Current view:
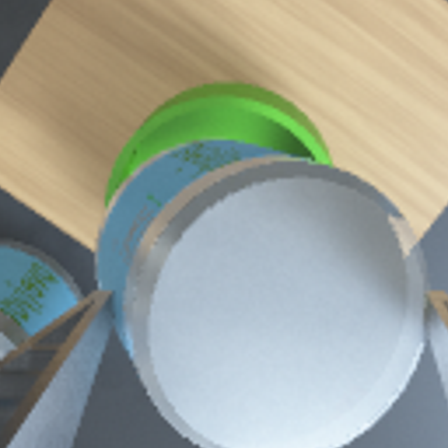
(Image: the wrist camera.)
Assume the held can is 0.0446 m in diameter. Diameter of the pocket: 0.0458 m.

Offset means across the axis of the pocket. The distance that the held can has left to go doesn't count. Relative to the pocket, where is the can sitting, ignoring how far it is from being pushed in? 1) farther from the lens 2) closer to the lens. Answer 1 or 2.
1
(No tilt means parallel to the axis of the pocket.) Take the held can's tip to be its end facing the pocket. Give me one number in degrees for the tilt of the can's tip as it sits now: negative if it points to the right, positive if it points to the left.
+16°
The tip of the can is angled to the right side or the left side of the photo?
It is angled to the left side.
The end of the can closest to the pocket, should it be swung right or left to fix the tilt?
It should be swung right.
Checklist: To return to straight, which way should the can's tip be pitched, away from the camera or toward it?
The tip should be pitched 11° toward the camera.
